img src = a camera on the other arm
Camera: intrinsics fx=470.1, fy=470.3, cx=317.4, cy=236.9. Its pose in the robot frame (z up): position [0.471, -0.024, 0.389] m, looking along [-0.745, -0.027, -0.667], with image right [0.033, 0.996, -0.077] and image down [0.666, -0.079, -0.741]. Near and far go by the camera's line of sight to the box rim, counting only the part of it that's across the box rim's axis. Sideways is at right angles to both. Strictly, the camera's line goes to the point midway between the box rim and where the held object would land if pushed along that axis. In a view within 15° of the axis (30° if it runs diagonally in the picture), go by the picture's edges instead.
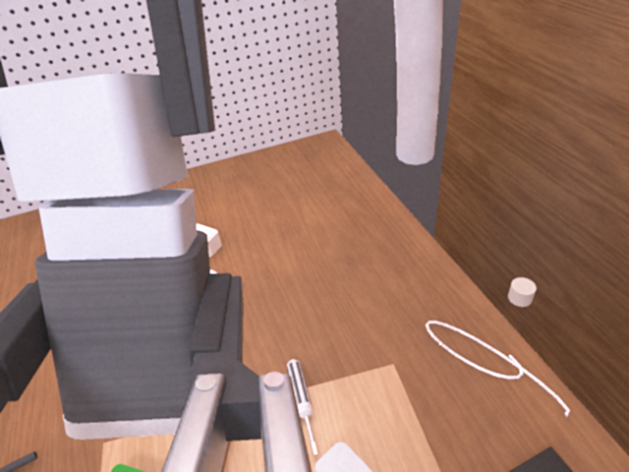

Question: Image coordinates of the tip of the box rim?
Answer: [122, 197]
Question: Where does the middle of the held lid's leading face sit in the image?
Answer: [107, 188]
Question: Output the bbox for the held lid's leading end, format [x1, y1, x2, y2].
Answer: [8, 175, 195, 202]
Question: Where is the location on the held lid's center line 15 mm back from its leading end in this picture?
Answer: [95, 137]
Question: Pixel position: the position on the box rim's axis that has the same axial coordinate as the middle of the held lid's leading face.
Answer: [121, 190]
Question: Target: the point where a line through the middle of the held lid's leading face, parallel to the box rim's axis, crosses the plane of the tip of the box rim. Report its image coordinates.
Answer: [108, 195]
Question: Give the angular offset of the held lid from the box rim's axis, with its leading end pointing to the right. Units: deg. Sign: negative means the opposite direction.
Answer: 5
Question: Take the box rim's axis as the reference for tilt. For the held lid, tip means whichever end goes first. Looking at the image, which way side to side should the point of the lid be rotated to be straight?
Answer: Left
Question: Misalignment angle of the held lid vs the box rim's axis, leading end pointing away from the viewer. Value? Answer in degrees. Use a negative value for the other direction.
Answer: -3
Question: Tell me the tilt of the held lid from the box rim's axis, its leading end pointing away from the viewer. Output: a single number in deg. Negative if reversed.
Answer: -3
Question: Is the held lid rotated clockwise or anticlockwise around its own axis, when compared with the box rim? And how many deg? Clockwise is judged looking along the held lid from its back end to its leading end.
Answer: 18° clockwise
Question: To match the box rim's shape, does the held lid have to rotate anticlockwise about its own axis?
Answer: yes
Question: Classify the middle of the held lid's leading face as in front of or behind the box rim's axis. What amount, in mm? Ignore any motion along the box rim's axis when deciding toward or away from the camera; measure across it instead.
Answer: 5 mm behind
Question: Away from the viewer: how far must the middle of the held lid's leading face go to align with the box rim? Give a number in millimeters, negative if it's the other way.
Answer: -5
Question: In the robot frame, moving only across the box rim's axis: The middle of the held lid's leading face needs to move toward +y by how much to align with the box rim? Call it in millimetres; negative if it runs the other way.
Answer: 5
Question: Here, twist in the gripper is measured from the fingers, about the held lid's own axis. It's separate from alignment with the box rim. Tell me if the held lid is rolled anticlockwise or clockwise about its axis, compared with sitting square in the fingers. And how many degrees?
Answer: 18° clockwise
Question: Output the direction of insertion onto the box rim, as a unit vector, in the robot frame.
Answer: [0.43, -0.08, -0.90]
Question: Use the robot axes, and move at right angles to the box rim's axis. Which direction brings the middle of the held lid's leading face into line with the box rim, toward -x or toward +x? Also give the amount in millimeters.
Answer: 3 mm +x
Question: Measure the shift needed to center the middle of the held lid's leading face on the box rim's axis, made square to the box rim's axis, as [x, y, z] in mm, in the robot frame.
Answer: [3.1, 5.4, 1.0]
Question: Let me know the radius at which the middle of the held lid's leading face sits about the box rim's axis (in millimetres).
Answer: 6
